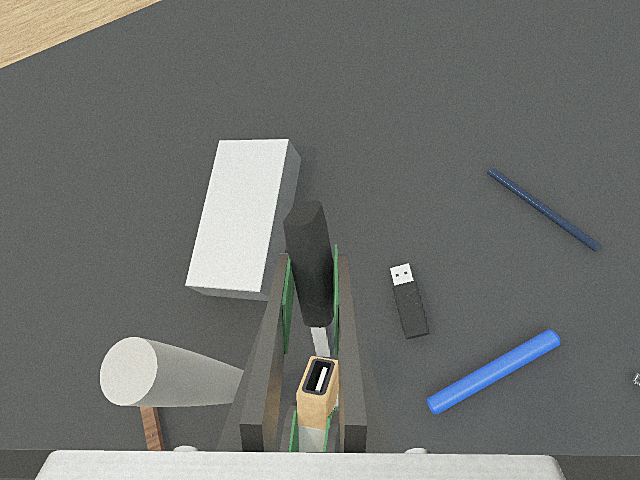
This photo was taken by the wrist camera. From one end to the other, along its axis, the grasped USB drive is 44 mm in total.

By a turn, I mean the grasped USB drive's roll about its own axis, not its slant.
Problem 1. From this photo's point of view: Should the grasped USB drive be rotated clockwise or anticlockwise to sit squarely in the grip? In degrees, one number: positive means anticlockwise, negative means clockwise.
14

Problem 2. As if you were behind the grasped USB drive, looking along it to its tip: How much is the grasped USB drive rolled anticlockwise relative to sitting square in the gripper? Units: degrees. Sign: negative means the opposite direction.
-14

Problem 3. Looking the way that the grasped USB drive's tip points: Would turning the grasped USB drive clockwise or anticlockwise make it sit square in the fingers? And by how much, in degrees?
anticlockwise, 14°

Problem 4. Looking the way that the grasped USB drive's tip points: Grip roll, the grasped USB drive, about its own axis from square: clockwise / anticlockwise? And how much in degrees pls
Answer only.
clockwise, 14°
